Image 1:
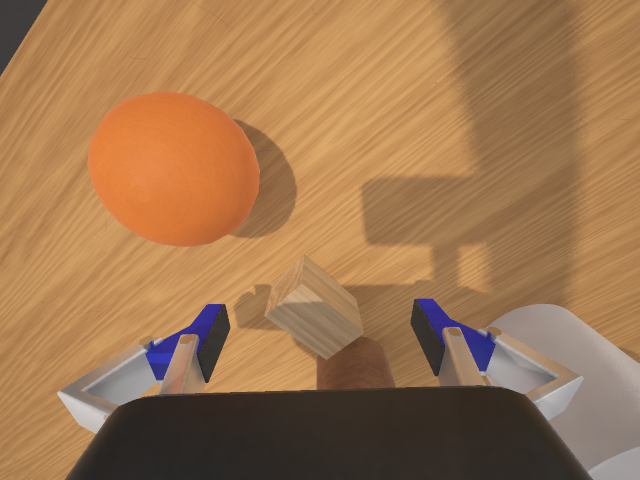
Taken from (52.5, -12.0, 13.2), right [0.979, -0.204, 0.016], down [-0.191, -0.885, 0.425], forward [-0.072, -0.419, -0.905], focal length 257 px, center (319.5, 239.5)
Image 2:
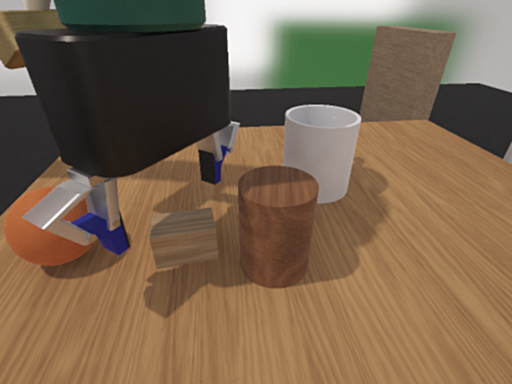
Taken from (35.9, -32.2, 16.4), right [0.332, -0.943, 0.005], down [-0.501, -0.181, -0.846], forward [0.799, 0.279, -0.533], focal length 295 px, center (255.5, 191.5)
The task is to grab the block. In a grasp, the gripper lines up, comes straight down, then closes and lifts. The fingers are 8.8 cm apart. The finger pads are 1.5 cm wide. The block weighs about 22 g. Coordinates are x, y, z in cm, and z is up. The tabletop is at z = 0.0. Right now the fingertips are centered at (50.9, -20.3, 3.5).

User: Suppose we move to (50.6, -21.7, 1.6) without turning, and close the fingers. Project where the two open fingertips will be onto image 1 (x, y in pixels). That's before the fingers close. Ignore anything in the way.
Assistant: (241, 312) and (396, 308)

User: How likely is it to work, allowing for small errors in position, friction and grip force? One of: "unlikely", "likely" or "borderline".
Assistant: likely

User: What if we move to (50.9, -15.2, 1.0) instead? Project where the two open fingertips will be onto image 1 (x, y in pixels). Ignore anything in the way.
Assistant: (207, 200) and (388, 196)

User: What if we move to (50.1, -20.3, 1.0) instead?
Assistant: (227, 287) and (382, 283)
